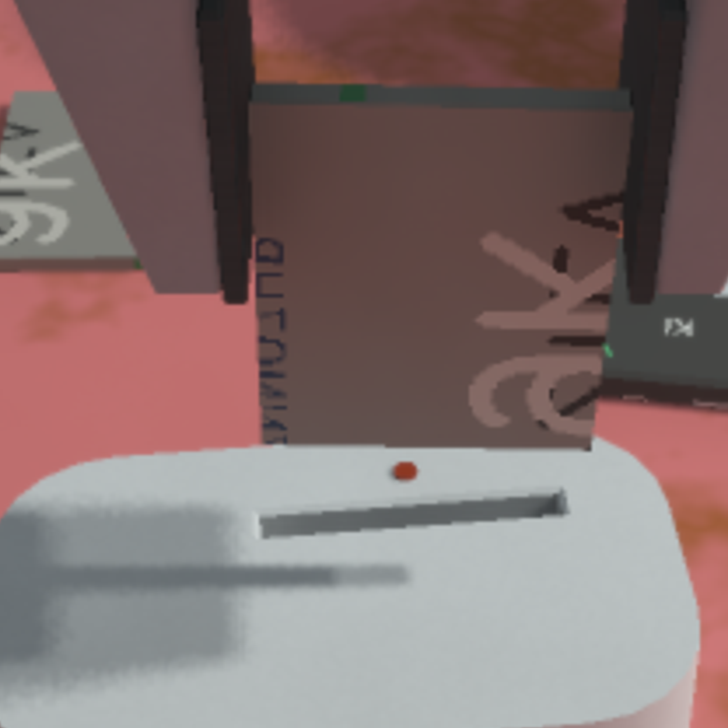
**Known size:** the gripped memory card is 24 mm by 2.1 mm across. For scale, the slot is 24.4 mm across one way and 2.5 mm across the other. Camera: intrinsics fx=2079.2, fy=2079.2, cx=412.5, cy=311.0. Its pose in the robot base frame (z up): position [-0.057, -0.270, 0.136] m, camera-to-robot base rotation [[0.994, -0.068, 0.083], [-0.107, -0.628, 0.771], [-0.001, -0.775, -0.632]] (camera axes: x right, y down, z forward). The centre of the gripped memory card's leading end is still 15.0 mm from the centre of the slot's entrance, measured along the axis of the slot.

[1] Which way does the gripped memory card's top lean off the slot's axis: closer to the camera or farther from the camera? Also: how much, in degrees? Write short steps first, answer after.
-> If it were straight, the gripped memory card would be seen about 47° from end-on
It's seen about 42° from end-on
Its top leans 47 - 42 = 5° closer to the camera, so its bottom points farther from the camera
Answer: closer, 5°
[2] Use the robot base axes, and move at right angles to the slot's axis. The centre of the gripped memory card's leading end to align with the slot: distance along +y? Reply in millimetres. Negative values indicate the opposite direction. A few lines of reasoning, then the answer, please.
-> Move right ≈ -1.1 mm, along [0.99, -0.11, 0.00]
Move farther from the camera ≈ 7.6 mm, along [0.11, 0.99, 0.00]
y: -1.1 × -0.11 + 7.6 × 0.99 = 7.6 mm
Answer: 7.6
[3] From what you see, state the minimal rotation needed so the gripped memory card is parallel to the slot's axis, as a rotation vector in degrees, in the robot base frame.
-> [-5, -1, 0]
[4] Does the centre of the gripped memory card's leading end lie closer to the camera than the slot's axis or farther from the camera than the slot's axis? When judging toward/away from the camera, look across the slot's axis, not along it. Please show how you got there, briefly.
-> Bottom at (426, 438), slot at (411, 511)
Gap along the axis ≈ 15.0 mm
Pushed straight in, it lands at (425, 581)
Its miss has a component of 69.5 px closer to the camera
Scale that way ≈ 9.09 px/mm
Offset = 69.5 / 9.09 = 7.6 mm
Answer: closer
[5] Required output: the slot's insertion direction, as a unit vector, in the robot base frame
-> [0.00, 0.00, -1.00]
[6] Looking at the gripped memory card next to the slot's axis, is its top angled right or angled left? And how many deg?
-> right, 1°
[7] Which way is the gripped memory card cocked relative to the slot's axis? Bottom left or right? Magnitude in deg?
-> left, 1°
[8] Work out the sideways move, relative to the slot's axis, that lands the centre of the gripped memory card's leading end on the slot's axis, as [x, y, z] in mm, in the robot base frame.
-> [-0.3, 7.7, 0.0]
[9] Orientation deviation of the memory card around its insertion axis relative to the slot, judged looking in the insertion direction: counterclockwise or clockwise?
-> clockwise
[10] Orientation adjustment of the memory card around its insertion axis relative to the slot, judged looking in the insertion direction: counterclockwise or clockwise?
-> counterclockwise
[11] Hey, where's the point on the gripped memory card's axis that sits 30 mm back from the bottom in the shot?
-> (440, 119)
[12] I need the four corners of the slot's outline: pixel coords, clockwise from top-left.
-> (259, 512), (558, 489), (563, 511), (260, 534)
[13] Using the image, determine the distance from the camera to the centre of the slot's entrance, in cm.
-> 16.8 cm
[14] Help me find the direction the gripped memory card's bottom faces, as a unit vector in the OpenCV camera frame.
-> [-0.03, 0.71, 0.70]
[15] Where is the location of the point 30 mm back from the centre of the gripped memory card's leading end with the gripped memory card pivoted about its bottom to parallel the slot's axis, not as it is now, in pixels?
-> (427, 94)
